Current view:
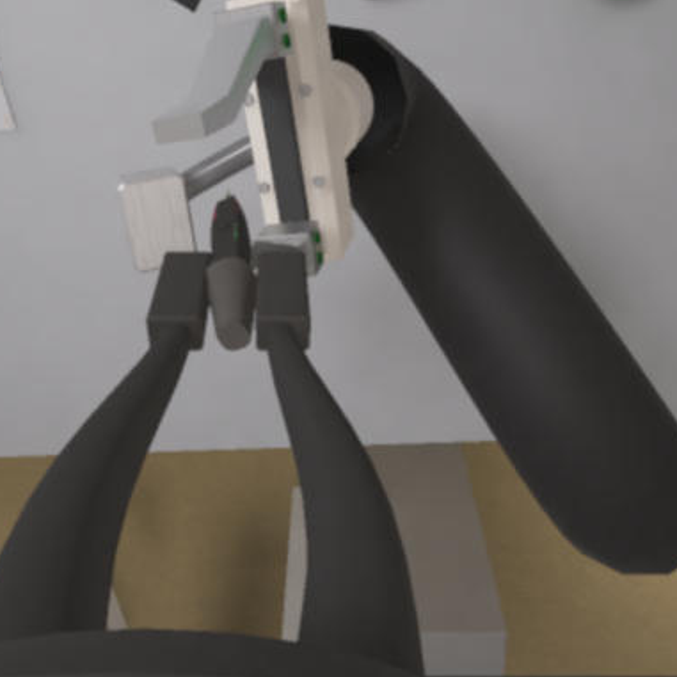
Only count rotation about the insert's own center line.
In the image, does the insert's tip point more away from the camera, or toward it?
Away
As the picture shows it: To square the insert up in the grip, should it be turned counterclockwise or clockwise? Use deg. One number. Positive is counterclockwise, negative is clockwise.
-25
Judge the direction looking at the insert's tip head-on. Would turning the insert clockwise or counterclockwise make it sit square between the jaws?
Counterclockwise
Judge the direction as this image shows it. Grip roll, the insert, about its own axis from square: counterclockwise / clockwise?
Counterclockwise
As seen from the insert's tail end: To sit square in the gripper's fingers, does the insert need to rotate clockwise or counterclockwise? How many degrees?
Clockwise, 25°
